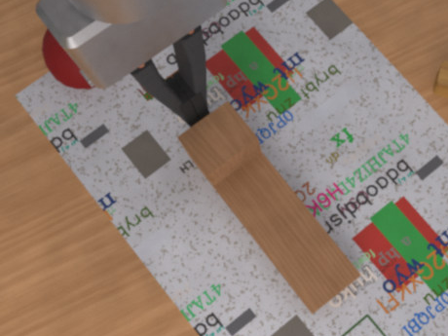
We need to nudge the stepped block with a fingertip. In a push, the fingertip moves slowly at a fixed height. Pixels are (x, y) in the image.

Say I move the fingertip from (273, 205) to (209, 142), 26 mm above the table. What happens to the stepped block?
It slides along with almost no turn.
